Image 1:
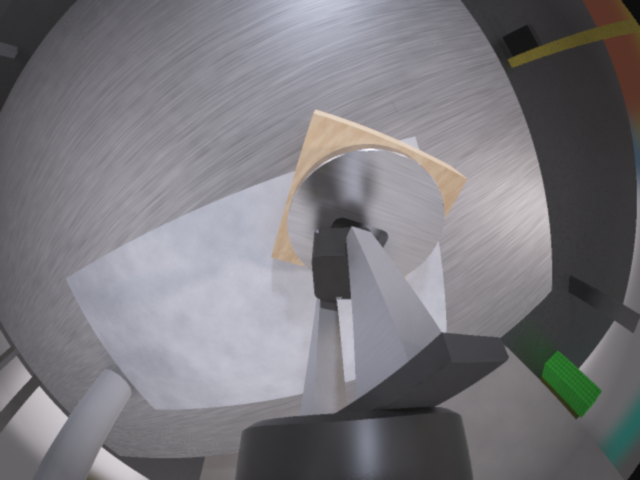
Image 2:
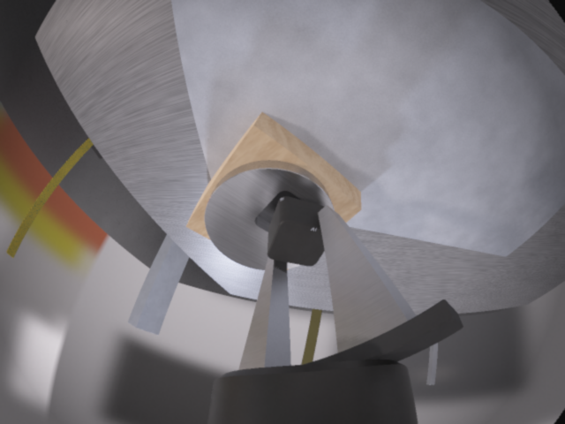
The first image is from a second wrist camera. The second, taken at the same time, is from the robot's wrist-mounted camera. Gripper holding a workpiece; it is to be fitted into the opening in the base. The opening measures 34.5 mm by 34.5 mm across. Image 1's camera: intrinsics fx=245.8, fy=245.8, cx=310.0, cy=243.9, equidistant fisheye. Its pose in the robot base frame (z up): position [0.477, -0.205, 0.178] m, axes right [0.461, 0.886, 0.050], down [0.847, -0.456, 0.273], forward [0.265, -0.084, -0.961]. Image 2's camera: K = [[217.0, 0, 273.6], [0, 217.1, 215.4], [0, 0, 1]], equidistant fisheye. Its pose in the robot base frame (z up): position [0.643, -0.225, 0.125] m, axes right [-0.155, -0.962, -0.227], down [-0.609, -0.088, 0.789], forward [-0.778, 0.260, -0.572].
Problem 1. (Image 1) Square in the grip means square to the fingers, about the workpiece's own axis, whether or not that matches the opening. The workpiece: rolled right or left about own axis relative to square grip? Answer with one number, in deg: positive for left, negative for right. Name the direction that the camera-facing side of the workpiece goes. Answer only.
21

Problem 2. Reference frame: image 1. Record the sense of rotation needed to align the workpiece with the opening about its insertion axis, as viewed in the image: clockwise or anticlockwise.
clockwise

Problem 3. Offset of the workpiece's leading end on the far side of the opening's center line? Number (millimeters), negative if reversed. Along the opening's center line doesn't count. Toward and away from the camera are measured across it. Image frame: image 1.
0.8

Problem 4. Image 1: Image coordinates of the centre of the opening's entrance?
[353, 247]

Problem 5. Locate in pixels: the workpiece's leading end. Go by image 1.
[342, 250]

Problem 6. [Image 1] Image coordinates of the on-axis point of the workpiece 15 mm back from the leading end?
[343, 267]

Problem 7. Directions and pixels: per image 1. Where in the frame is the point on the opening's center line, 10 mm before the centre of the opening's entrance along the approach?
[354, 258]

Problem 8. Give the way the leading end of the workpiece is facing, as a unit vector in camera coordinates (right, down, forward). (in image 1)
[0.06, -0.58, 0.81]

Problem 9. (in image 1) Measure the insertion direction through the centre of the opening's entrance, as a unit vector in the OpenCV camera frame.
[0.06, -0.58, 0.81]

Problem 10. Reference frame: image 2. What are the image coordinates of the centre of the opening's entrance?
[287, 219]

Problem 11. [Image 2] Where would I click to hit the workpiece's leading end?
[296, 220]

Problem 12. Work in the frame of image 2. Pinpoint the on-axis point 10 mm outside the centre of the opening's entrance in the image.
[287, 228]

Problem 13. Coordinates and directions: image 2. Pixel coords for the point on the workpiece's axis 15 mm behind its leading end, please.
[298, 235]

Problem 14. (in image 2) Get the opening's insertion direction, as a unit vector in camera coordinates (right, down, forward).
[0.01, -0.61, 0.80]

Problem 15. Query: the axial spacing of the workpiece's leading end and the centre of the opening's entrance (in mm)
0.6

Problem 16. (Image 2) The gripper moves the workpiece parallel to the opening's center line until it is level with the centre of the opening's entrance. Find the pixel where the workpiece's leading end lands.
[296, 219]

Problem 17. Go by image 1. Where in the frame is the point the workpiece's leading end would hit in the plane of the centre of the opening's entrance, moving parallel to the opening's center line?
[342, 250]
